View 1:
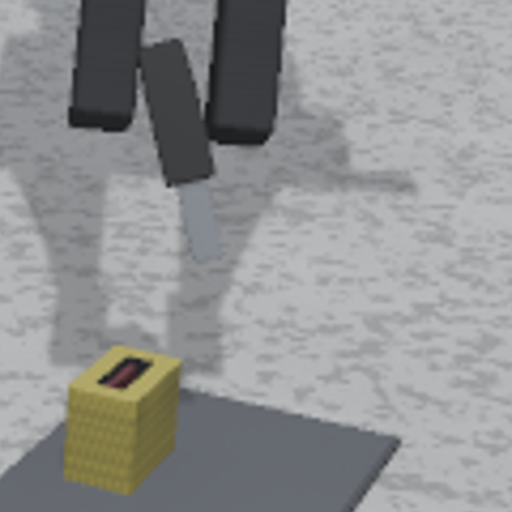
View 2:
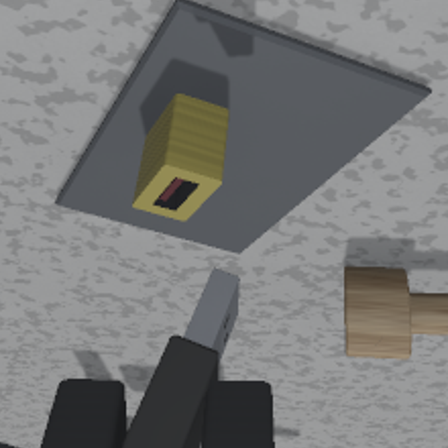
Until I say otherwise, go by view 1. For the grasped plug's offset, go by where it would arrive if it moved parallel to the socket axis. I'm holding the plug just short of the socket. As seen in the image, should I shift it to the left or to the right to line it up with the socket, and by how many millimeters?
To the left, 10.7 mm
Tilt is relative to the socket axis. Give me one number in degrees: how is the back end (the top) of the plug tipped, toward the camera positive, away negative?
-7.4°
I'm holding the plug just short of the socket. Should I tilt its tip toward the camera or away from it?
Away from the camera.
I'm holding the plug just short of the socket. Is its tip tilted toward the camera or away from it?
Toward the camera.
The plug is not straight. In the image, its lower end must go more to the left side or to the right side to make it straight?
left
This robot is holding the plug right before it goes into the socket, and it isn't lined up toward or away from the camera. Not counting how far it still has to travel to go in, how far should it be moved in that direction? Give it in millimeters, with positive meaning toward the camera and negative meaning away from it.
+5.3 mm
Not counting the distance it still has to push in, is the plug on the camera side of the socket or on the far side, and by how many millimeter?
On the far side, 5.3 mm.
